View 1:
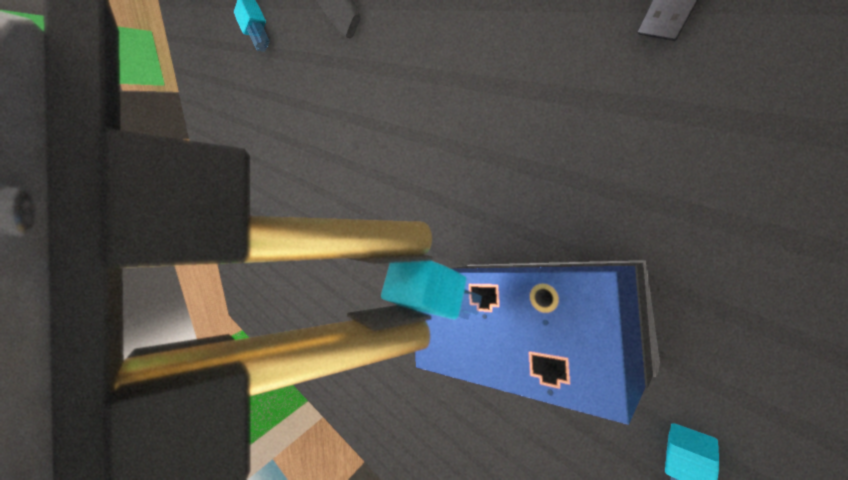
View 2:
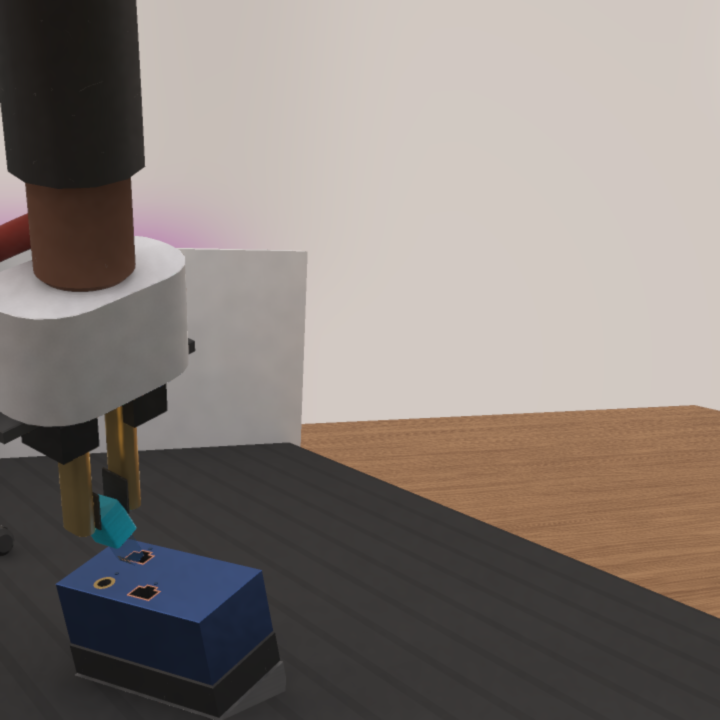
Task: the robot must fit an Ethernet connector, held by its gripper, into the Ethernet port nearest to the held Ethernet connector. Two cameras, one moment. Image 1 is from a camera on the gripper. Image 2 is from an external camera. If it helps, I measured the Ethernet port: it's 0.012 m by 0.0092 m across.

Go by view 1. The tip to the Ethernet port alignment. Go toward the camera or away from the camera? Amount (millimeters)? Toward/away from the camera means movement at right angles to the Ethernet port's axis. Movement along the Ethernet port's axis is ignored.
away, 3.3 mm
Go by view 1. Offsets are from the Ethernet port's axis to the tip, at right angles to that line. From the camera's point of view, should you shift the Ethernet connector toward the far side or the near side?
The far side
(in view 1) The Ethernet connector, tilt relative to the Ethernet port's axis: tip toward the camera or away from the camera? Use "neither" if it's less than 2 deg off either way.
away
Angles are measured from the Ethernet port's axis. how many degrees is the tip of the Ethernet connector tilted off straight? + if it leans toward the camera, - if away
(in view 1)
-7.8°
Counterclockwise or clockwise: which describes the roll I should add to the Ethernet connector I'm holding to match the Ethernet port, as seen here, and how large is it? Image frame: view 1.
Counterclockwise, 6.0°.
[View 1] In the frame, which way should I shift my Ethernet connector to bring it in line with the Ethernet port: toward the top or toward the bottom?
top
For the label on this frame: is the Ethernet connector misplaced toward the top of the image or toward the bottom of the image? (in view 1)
Bottom
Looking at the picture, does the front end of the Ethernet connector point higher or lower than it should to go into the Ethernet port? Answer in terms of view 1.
lower
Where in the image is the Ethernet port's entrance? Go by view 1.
[483, 295]
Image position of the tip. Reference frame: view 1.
[465, 303]
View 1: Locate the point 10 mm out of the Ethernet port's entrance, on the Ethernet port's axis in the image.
[469, 298]
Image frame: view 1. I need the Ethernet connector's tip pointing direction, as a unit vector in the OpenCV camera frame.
[0.61, 0.34, 0.72]
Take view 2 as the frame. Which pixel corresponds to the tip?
[131, 557]
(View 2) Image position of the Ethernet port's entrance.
[143, 593]
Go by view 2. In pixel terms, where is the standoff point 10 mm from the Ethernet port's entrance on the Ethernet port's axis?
[139, 574]
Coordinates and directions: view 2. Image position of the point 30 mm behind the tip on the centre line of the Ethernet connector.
[100, 512]
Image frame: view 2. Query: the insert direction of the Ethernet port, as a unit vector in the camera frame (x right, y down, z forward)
[0.13, 0.92, 0.37]
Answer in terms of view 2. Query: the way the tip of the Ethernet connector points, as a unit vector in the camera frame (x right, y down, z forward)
[0.35, 0.75, 0.57]
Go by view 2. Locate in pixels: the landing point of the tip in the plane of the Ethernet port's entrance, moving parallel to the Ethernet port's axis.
[138, 591]
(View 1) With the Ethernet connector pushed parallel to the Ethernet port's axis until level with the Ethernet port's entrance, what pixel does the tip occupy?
[491, 296]
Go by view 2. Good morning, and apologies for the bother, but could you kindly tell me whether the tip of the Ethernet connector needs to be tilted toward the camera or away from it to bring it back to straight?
Toward
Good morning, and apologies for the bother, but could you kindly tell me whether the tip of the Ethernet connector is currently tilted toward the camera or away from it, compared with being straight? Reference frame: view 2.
Away
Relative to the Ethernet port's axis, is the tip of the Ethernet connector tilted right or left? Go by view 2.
right
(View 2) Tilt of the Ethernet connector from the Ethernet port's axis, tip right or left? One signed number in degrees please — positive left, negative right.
-16.1
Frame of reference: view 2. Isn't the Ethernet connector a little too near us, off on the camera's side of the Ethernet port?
No
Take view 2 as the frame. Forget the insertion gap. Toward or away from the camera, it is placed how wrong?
Too far away from the camera
